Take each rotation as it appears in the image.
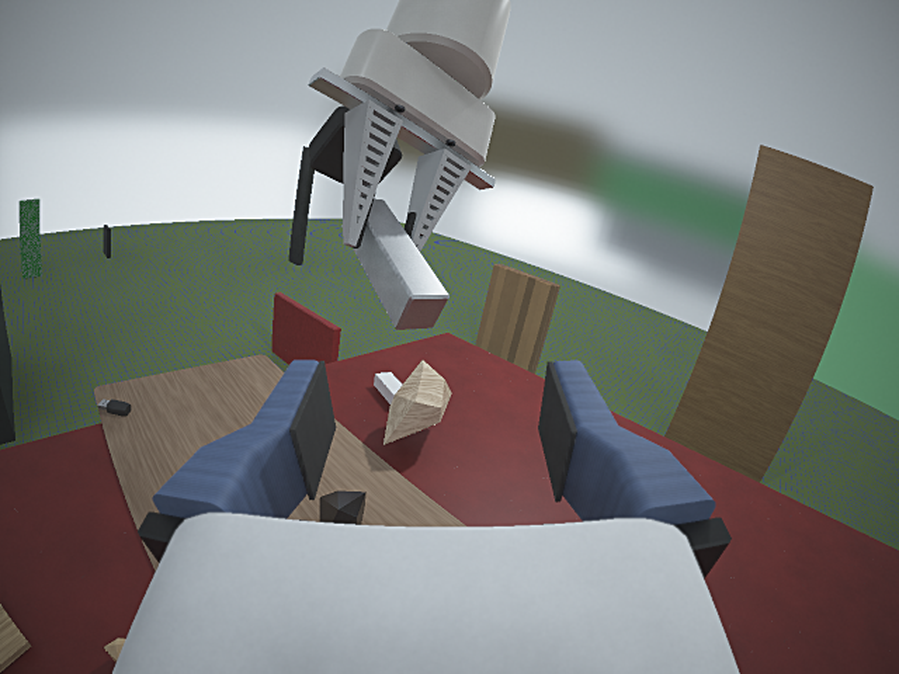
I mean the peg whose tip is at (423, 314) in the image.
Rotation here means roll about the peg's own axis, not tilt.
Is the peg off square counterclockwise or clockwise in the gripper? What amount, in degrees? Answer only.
counterclockwise, 18 deg

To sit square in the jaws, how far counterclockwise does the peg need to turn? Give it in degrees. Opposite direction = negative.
-18

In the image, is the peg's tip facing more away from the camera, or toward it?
toward
